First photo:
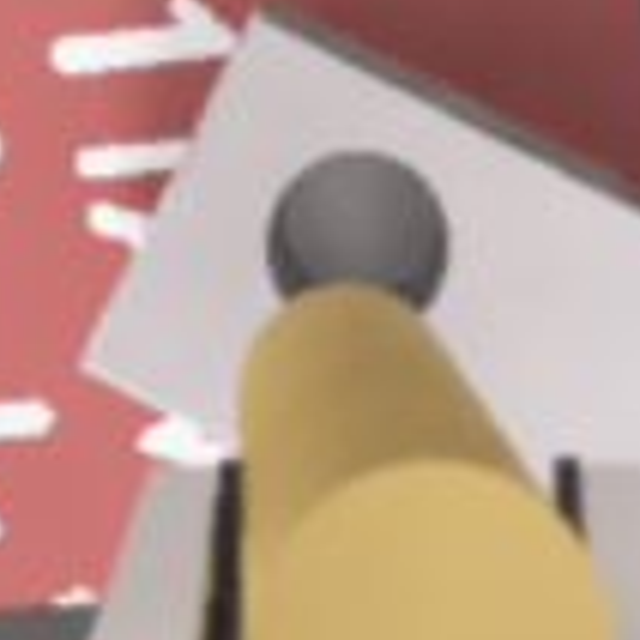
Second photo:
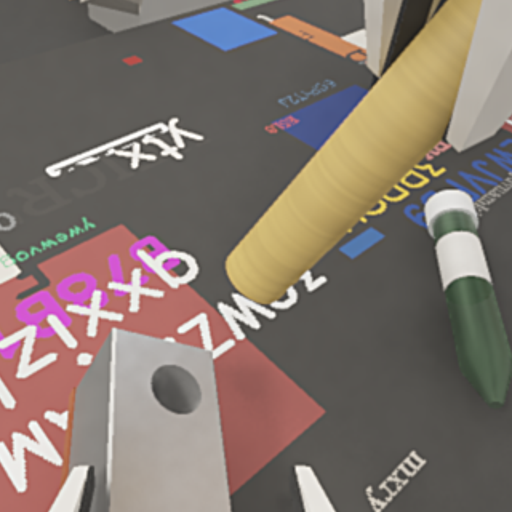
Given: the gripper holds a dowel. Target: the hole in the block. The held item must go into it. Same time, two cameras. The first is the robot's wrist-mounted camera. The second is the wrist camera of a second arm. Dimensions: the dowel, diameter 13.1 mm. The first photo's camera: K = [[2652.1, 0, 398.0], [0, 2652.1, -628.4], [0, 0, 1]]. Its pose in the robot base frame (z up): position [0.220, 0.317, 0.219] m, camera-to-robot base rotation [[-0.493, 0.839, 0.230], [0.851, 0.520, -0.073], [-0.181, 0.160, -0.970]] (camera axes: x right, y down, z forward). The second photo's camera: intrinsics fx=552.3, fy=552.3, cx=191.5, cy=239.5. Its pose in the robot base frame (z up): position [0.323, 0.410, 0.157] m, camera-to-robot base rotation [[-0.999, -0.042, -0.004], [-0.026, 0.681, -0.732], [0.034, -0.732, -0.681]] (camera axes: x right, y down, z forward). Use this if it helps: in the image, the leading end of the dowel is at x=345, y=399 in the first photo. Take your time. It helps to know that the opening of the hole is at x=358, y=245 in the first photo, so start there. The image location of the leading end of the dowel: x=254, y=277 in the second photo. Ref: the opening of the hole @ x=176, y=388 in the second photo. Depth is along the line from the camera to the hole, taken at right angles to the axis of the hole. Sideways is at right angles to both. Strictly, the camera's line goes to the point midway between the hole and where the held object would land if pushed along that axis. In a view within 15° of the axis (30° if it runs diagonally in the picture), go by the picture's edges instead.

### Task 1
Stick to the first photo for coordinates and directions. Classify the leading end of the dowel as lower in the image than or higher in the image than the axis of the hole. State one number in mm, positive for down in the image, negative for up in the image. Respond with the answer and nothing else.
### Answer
+4.1

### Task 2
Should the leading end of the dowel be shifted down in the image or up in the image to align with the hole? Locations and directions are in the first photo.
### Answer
up

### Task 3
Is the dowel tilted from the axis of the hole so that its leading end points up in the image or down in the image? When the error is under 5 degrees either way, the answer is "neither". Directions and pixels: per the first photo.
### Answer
neither

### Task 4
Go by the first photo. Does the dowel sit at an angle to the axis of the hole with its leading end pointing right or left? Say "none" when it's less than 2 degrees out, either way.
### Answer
left

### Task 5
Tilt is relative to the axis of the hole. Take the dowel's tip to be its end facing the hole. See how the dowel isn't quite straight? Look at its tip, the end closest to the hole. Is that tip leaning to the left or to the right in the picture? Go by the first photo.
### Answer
Left
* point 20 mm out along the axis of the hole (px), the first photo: x=353, y=276
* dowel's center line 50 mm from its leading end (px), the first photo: x=401, y=569
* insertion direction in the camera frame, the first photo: [0.00, 0.22, 0.98]
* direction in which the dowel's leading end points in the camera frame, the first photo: [-0.07, 0.24, 0.97]
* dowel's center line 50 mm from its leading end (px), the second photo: x=443, y=74
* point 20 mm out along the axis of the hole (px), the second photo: x=212, y=343
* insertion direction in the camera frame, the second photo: [-0.44, 0.68, 0.59]
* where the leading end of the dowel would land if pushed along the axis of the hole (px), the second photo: x=163, y=392
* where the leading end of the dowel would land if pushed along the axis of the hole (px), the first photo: x=357, y=303
